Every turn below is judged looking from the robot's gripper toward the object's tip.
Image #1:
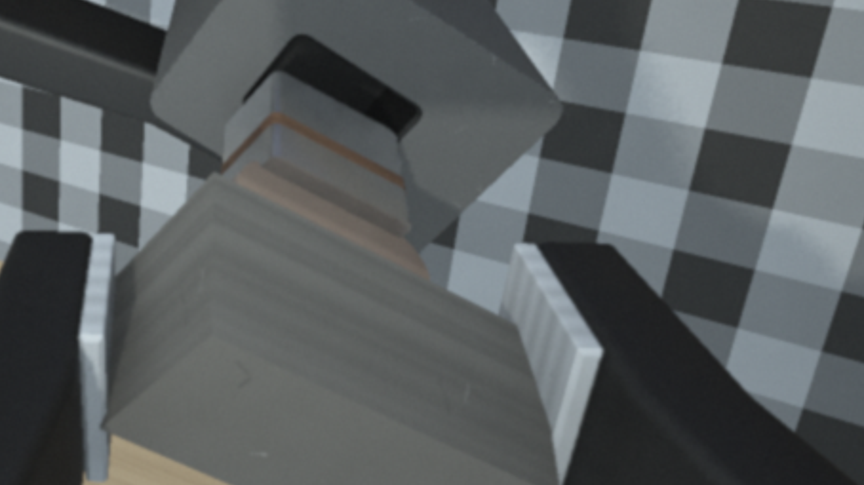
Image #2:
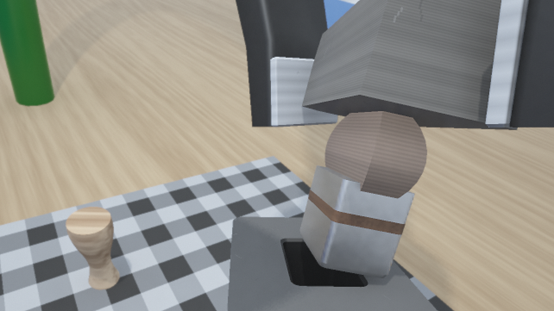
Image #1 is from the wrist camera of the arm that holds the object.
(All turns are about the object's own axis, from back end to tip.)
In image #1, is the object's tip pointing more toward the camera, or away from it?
away
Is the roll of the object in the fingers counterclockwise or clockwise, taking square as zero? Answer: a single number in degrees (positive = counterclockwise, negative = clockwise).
-29
